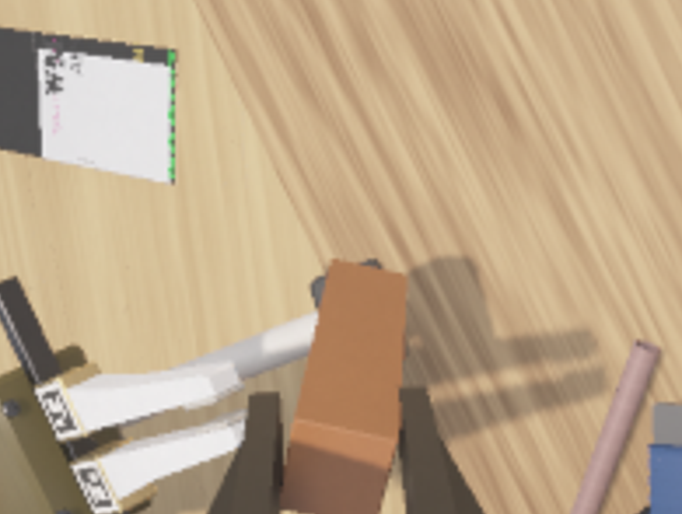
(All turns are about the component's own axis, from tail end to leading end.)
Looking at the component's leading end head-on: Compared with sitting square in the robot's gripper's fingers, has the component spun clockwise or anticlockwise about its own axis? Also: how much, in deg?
Anticlockwise, 14 degrees
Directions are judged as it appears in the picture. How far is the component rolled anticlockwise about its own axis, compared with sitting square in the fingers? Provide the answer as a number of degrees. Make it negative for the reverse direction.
-14
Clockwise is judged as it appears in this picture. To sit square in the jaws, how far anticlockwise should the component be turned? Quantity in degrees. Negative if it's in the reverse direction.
14
